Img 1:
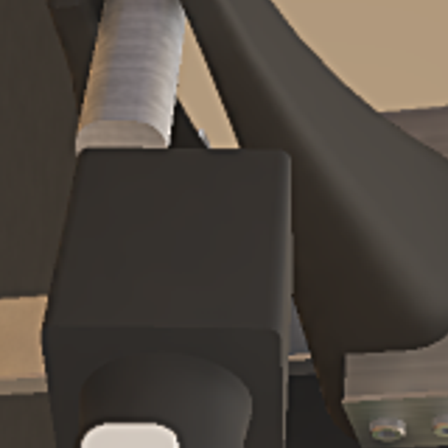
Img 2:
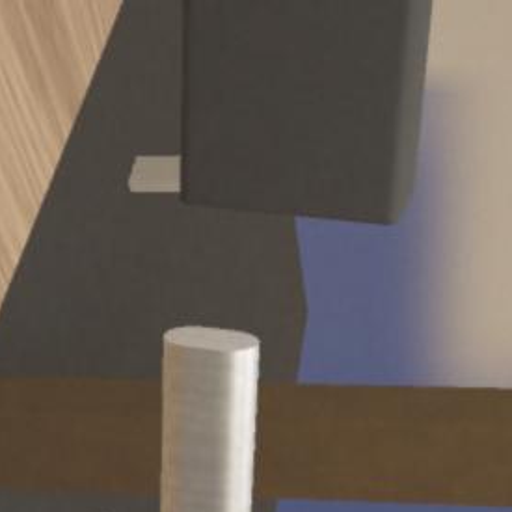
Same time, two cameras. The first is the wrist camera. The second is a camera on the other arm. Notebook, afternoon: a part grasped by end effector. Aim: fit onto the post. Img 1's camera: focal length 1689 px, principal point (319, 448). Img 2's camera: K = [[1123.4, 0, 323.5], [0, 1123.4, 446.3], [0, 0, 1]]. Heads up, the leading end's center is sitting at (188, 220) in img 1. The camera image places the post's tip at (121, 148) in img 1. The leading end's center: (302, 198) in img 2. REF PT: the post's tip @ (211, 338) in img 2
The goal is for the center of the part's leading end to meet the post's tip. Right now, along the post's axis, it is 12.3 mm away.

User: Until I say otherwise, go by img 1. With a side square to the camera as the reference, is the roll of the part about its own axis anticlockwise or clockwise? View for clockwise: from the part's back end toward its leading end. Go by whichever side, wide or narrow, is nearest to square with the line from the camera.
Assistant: Anticlockwise
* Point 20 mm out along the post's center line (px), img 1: (96, 291)
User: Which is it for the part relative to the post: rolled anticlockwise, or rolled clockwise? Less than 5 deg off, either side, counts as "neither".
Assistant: neither
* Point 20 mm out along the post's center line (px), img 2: (219, 93)
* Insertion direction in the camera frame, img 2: [-0.07, 0.92, 0.39]
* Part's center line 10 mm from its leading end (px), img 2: (310, 69)
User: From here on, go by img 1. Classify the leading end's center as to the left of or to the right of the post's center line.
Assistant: Right
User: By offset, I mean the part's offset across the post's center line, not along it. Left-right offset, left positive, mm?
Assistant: -6 mm
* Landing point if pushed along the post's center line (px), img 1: (198, 136)
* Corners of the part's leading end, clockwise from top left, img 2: (175, 204), (222, 174), (414, 193), (397, 227)
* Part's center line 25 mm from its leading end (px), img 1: (162, 430)
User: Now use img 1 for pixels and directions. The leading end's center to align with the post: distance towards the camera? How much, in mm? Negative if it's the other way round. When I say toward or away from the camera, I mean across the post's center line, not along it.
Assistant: -3
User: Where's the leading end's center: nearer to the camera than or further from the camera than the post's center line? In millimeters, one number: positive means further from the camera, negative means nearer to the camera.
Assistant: -3
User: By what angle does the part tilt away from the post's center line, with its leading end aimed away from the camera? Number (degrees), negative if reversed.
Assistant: 0.0
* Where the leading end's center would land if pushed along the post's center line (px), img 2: (293, 343)
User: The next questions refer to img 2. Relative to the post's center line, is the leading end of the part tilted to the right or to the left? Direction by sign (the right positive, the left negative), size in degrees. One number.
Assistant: +0.2
